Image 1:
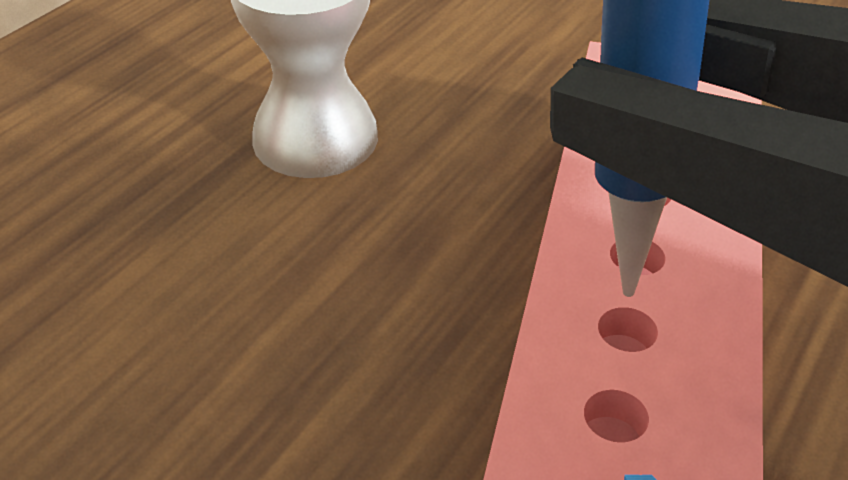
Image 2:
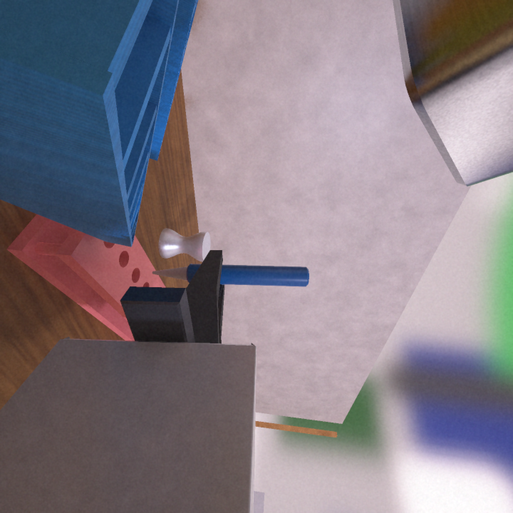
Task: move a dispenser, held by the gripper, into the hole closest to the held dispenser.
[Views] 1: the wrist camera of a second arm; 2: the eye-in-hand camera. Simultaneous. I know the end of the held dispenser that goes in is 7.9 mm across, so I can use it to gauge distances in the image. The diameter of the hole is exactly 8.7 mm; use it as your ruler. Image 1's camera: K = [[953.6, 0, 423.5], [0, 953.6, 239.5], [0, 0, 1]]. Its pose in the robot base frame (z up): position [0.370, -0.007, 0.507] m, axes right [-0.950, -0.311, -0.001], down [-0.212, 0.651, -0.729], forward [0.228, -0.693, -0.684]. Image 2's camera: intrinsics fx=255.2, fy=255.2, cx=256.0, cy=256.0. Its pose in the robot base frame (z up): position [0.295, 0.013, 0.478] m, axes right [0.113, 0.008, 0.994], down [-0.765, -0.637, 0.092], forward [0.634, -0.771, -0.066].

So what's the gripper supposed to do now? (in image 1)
Swing the dispenser's rear end 5 degrees right, pivoting on its tip. Shift the dispenser 0.9 mm right and 3.0 mm farther from the camera. Then slide it straight in.
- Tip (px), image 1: (628, 292)
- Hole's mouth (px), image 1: (627, 329)
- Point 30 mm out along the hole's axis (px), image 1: (662, 168)
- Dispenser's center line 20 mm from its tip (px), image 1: (639, 178)
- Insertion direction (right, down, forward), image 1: [0.00, 0.73, 0.68]
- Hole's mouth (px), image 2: (136, 275)
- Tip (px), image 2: (152, 272)
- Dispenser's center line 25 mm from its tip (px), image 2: (197, 273)
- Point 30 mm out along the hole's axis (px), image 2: (188, 280)
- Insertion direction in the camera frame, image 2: [-0.99, -0.09, 0.07]
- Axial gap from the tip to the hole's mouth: 10.4 mm
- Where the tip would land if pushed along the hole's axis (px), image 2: (134, 270)
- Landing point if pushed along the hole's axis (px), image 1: (618, 342)

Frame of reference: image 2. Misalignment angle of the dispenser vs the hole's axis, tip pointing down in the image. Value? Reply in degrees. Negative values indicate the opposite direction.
4

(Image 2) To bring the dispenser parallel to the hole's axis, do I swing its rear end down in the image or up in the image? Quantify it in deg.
4 degrees down

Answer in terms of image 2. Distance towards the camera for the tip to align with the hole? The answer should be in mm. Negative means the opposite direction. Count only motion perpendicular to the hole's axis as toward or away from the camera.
-2.1

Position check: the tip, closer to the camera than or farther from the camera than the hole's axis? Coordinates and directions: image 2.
Closer
